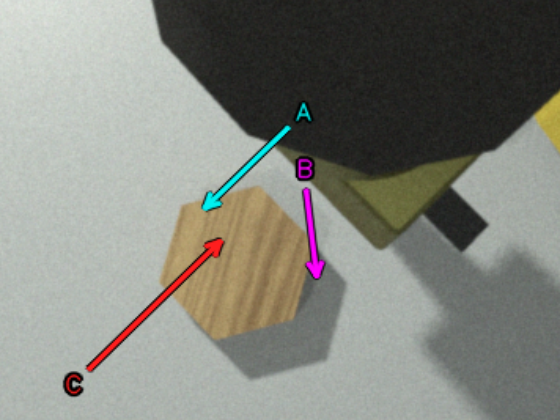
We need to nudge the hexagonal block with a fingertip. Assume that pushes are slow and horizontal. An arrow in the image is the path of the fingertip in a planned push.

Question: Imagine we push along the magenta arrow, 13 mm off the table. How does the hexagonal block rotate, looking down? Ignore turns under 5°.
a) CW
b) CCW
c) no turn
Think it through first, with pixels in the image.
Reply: The push goes from [306, 190] to [316, 275].
In the image, it goes mostly down.
The center of mass is at [239, 263].
The push's line passes right of the center of mass.
Pushing down, right of the center of mass, turns it clockwise.
Answer: a
